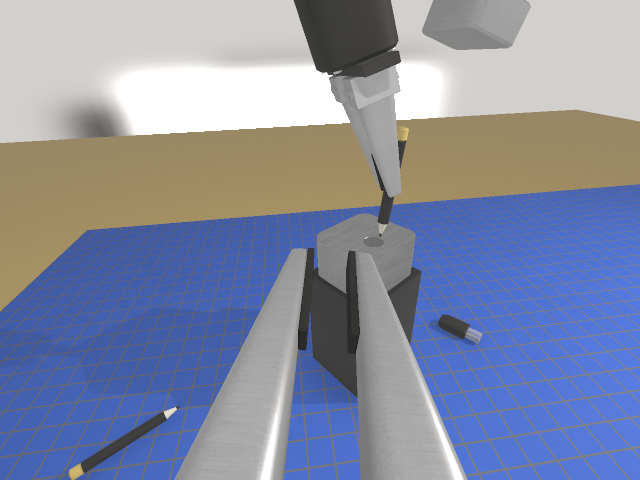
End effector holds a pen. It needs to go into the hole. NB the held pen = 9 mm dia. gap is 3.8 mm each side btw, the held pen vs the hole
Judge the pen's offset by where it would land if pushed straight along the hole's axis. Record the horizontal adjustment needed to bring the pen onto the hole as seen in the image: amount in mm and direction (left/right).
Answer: 5 mm left

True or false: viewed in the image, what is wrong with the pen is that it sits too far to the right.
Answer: True

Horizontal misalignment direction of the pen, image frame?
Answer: right

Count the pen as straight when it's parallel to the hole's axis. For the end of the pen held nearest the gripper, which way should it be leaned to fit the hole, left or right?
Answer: left

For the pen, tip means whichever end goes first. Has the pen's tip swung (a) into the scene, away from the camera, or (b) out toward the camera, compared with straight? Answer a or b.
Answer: b

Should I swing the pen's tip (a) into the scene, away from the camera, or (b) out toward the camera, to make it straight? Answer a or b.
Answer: a
